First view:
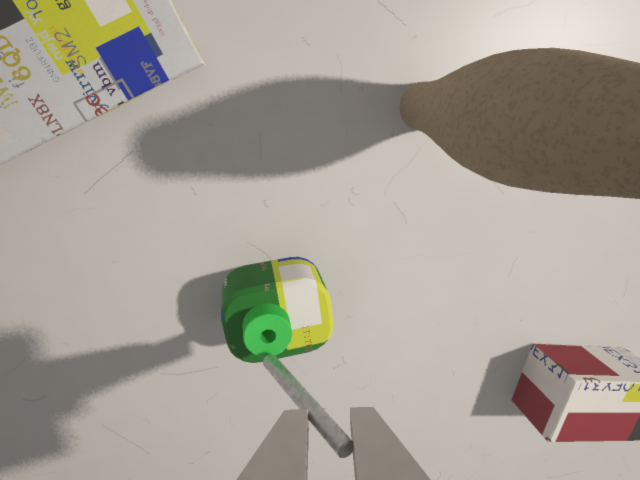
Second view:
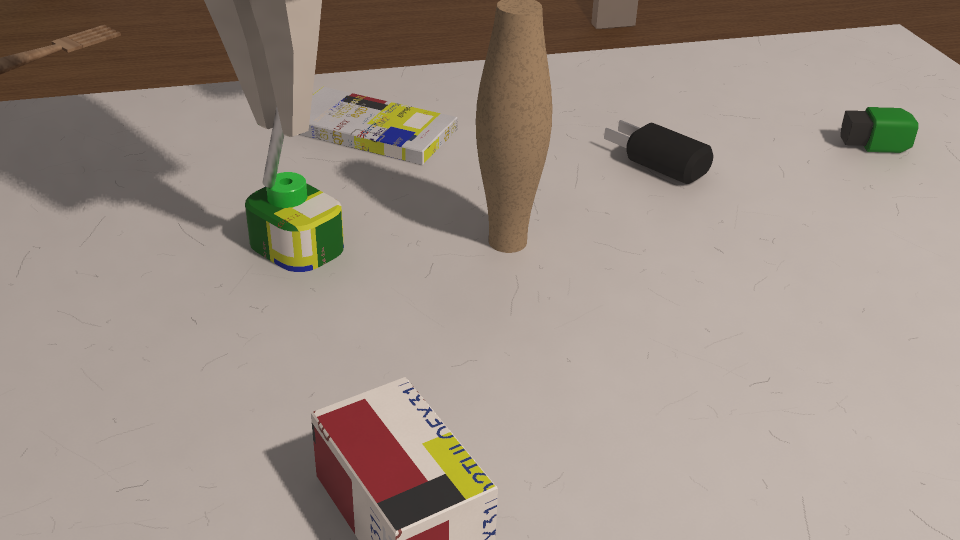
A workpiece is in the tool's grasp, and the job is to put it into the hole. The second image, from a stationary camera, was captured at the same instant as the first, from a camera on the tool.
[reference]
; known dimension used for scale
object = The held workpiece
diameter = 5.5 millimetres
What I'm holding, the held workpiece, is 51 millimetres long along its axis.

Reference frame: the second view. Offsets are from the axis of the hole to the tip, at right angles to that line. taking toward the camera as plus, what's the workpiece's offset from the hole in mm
+4 mm

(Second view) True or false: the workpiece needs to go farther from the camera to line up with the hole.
True

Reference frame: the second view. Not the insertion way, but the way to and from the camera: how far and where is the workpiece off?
4 mm too close to the camera

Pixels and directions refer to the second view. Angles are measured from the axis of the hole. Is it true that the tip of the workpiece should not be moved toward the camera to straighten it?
No

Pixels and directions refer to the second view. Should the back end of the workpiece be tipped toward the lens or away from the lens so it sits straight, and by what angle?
Away from the lens, 17°

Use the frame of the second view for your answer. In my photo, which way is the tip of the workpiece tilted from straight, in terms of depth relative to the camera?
Away from the camera

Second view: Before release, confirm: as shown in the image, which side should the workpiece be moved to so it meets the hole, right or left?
Right

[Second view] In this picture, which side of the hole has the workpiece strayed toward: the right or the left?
It has strayed toward the left.

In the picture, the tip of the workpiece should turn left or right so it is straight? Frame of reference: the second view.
right

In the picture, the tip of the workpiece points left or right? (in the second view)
left
